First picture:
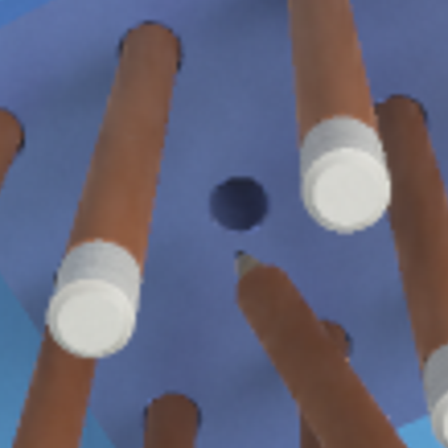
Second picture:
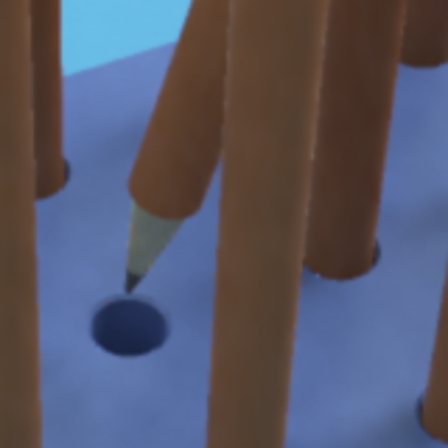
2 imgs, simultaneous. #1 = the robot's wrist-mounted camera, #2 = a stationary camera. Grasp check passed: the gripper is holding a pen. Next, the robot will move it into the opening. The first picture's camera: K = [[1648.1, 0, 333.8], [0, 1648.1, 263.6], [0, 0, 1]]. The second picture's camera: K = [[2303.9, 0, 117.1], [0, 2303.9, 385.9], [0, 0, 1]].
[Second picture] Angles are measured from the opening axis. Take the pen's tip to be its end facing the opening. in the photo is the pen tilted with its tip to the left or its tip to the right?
left

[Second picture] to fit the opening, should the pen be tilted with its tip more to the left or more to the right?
right

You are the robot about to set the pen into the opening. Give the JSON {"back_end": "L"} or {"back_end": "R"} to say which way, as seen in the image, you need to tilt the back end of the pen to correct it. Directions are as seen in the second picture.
{"back_end": "L"}

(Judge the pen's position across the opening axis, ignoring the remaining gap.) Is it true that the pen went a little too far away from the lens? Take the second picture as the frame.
No

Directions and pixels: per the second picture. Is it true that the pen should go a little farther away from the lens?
Yes

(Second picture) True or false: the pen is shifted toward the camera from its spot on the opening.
True
